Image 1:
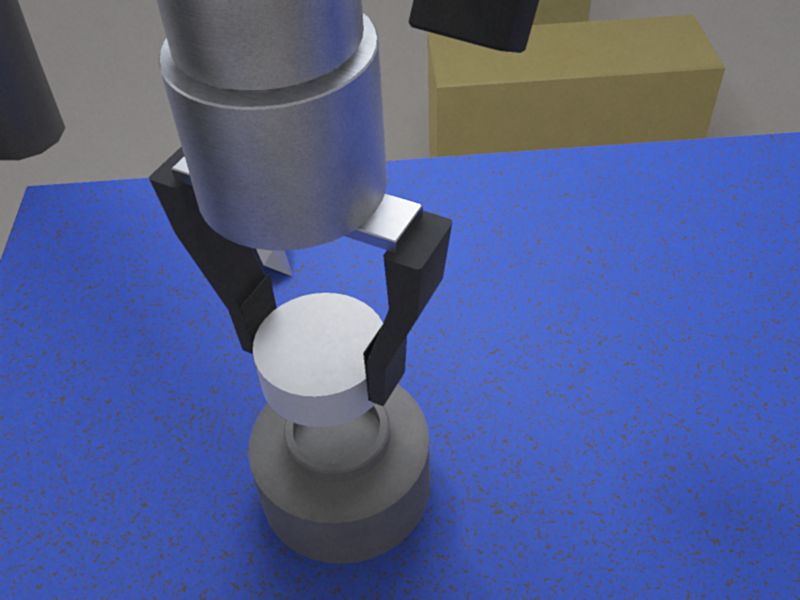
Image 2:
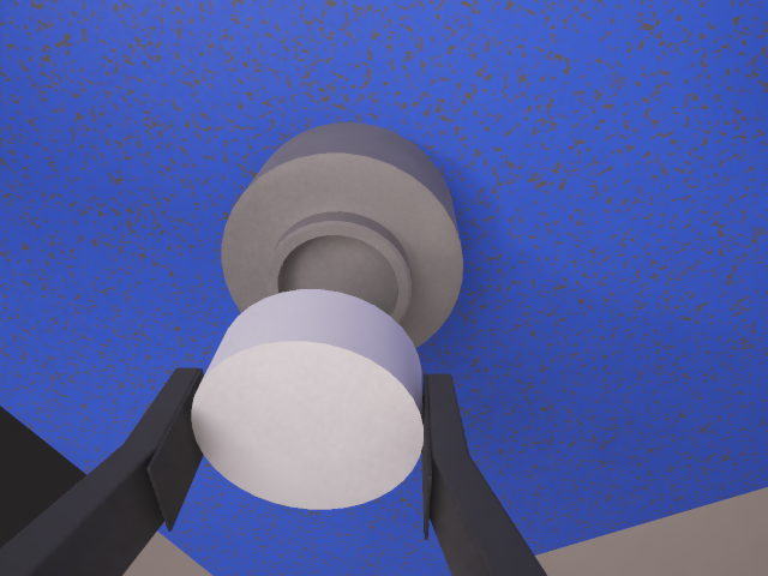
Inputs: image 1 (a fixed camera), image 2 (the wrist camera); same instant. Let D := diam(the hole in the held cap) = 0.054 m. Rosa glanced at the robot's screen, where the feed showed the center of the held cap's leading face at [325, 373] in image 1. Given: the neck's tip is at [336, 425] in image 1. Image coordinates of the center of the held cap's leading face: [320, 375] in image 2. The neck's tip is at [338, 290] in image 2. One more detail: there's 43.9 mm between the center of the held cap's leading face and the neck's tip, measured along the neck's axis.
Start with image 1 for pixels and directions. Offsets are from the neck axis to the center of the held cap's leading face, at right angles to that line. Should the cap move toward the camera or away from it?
away
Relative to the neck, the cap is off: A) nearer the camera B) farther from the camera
A
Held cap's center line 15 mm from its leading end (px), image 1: [321, 352]
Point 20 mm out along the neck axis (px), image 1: [332, 401]
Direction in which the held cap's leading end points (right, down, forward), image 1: [0.04, 0.67, 0.74]
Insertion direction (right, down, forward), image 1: [0.04, 0.67, 0.74]
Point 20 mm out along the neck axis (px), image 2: [331, 322]
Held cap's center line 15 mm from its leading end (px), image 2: [312, 412]
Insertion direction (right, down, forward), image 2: [0.04, -0.51, 0.86]
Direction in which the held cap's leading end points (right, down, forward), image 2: [0.04, -0.51, 0.86]
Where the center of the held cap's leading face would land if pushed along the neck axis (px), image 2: [337, 294]
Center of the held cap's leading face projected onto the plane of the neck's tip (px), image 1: [334, 428]
